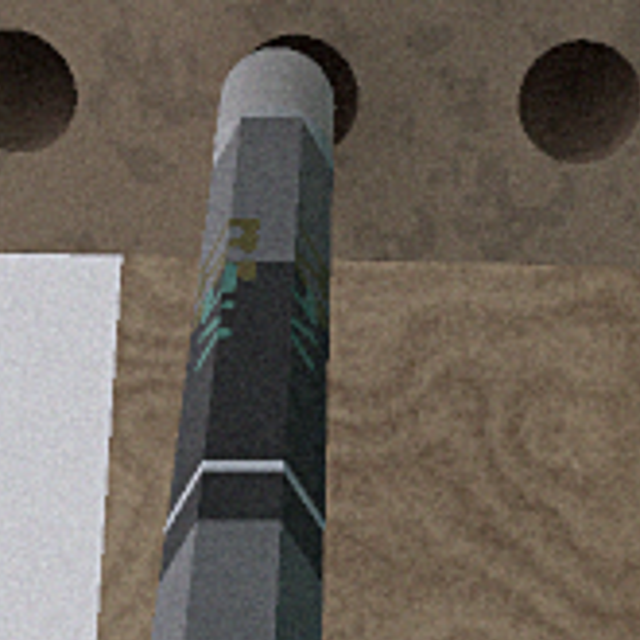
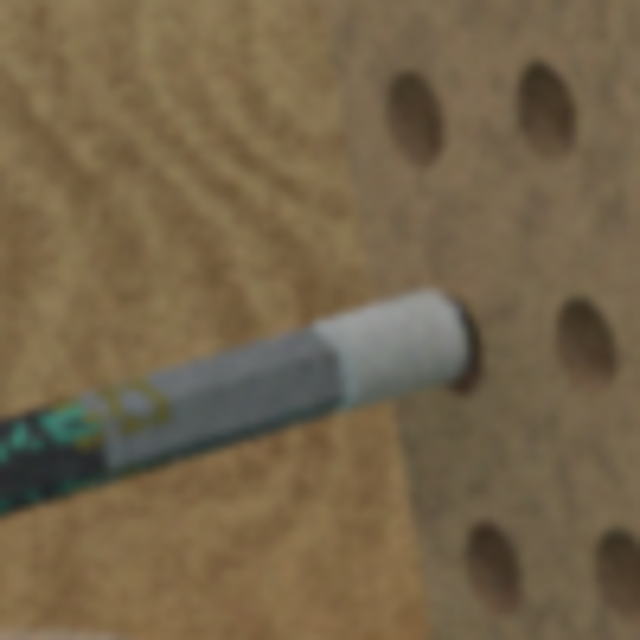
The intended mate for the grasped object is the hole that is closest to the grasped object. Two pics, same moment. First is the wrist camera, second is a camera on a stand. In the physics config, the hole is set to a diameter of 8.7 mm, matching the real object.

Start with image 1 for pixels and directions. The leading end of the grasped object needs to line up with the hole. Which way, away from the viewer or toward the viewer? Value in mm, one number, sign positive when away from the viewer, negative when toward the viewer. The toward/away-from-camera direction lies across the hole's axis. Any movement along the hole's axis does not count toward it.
-0.4
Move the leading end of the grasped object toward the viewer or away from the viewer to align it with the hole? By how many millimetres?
toward, 0.4 mm
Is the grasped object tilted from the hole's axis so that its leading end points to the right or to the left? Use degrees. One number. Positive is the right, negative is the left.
-3
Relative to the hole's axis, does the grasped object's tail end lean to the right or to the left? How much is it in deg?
right, 3°
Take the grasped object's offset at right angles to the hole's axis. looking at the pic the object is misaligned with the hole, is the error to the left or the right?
to the left
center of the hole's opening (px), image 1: x=296, y=97
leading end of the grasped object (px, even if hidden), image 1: x=278, y=100
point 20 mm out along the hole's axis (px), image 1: x=275, y=205
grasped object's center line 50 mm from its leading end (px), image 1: x=253, y=421
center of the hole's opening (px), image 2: x=454, y=346
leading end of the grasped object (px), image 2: x=448, y=332
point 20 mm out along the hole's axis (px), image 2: x=258, y=395
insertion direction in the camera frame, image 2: [0.77, -0.22, 0.60]
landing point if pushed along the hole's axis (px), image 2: x=450, y=331
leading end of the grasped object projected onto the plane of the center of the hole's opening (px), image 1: x=278, y=99
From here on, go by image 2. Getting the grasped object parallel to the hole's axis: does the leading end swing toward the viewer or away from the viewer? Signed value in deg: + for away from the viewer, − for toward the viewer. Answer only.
0
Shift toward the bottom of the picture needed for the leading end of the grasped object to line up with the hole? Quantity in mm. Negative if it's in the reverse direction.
1.3
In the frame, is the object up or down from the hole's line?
It's up from the line in the frame.
